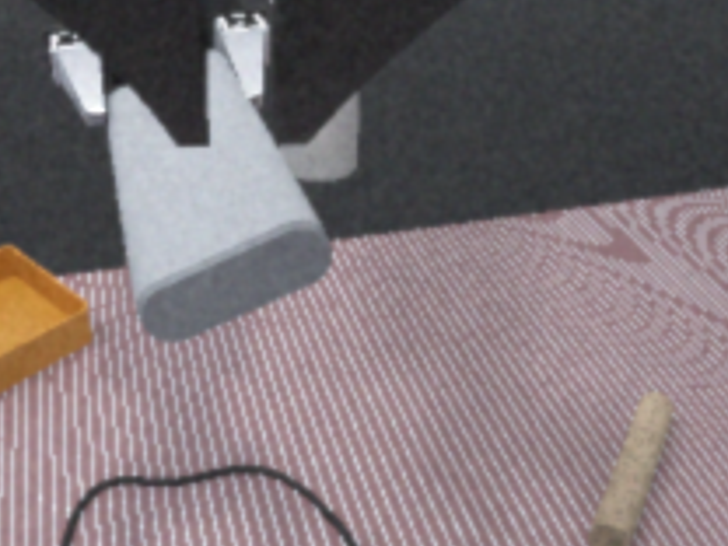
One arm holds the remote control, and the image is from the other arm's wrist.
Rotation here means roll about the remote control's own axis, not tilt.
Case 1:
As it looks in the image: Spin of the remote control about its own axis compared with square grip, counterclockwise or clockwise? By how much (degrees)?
20 degrees counterclockwise
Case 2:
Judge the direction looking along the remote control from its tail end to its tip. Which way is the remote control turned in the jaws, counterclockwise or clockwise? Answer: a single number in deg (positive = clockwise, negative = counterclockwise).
20
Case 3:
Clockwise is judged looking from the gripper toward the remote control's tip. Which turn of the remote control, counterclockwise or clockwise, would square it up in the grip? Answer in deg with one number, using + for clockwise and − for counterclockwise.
-20
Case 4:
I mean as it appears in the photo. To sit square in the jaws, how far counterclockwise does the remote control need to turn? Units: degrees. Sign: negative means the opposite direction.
-20
